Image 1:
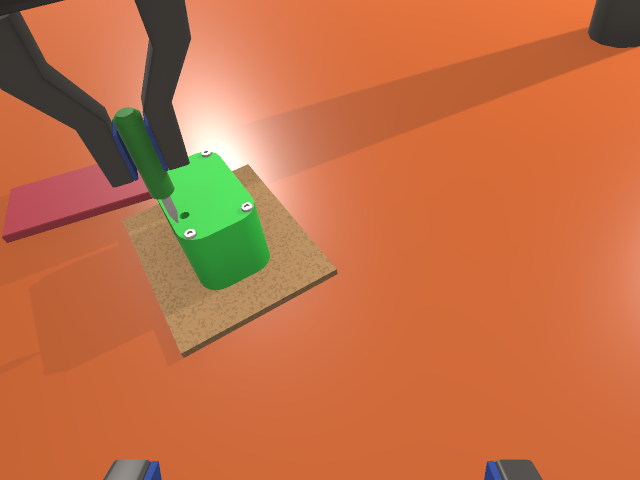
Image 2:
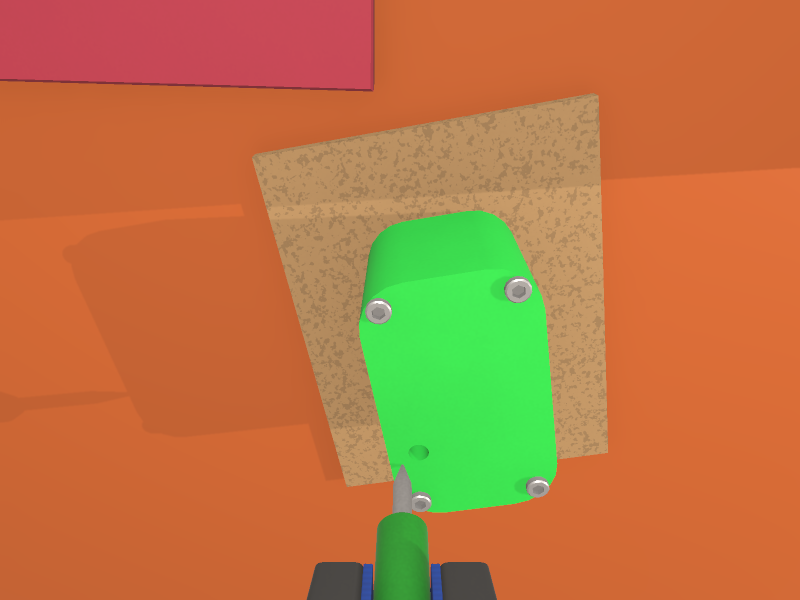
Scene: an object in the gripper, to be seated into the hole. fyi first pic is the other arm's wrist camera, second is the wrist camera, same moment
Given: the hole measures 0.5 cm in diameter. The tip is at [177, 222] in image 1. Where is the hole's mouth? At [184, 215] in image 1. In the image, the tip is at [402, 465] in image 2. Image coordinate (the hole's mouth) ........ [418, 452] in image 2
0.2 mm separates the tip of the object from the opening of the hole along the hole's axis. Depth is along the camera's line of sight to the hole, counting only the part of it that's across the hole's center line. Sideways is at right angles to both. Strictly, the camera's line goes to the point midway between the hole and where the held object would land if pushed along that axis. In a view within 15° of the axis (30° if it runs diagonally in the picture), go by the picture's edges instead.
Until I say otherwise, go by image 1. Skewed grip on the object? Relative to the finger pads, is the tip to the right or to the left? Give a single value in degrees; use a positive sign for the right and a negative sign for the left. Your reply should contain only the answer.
0
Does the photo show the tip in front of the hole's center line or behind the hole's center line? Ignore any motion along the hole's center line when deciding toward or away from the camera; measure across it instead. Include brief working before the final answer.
Image 1: tip at [177, 222], hole at [184, 215]
Image 2: tip at [402, 465], hole at [418, 452]
Let g be the gap along the axis, d the offset away from image 1's camera, and s the offset to the right in image 1
s ≈ -4.4 mm
In image 1 it looks -2.0 mm out along the axis: 0.78 g + 0.63 d + 0.01 s = -2.0
In image 2 it looks 2.9 mm out along the axis: 0.66 g - 0.75 d - 0.06 s = 2.9
Solving: g = 0.2 mm, d = -3.3 mm
Final answer: In front
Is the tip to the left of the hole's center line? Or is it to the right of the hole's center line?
Left
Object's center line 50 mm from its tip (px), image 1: [136, 137]
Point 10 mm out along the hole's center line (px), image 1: [177, 200]
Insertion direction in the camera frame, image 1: [0.12, 0.67, 0.73]
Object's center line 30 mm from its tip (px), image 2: [402, 568]
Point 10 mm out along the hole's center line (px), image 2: [419, 482]
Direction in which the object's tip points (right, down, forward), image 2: [0.00, -0.44, 0.90]
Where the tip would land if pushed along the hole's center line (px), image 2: [402, 464]
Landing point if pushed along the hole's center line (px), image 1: [177, 222]
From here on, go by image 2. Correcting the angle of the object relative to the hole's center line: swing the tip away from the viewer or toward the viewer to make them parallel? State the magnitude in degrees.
0°
